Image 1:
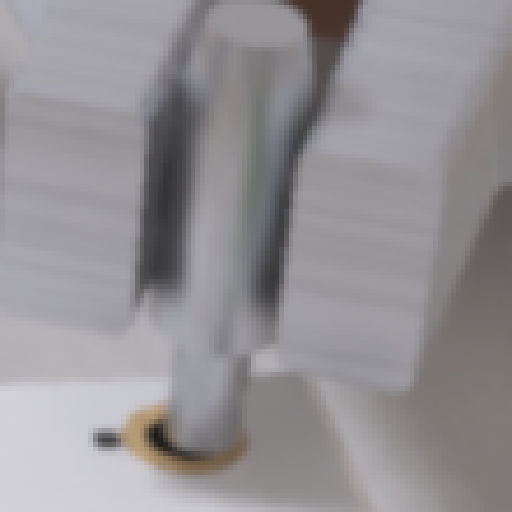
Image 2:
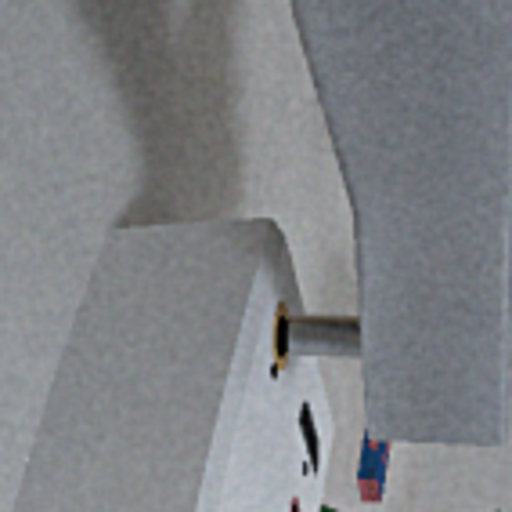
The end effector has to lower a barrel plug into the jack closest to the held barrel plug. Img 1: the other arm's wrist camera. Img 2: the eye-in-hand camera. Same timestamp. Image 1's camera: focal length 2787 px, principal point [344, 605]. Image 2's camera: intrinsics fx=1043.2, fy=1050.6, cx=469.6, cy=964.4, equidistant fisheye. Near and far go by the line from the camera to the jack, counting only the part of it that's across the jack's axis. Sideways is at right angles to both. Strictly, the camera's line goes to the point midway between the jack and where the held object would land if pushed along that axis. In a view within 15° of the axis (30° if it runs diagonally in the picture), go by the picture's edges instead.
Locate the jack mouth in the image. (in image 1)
[185, 437]
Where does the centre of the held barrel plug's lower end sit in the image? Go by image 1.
[200, 439]
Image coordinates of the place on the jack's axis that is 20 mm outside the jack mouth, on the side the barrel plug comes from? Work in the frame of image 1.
[210, 192]
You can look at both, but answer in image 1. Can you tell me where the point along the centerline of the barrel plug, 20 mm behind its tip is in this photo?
[232, 203]
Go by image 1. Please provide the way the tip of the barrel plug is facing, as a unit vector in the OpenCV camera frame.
[-0.14, 0.75, 0.65]
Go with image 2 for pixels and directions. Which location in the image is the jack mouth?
[281, 336]
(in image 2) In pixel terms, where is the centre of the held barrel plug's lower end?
[285, 334]
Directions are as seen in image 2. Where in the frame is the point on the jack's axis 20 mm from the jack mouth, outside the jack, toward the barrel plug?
[443, 338]
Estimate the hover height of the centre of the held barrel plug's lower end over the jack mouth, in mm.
0.3
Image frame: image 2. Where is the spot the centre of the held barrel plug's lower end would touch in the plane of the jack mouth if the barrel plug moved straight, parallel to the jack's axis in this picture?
[283, 334]
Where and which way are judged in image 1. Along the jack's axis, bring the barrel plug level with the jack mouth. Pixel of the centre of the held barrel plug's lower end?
[200, 442]
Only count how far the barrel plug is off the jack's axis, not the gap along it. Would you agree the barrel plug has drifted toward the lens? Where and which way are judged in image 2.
No
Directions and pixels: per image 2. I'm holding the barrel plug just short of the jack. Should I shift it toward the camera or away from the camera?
I should shift it toward the camera.
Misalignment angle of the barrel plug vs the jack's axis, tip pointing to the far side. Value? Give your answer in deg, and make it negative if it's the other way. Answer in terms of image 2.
-3
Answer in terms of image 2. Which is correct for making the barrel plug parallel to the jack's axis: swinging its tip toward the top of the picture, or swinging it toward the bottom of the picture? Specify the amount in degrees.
2° down
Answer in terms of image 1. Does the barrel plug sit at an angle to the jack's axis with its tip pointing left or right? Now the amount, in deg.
1° left
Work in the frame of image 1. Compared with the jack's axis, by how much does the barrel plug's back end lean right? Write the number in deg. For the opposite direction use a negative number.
+1
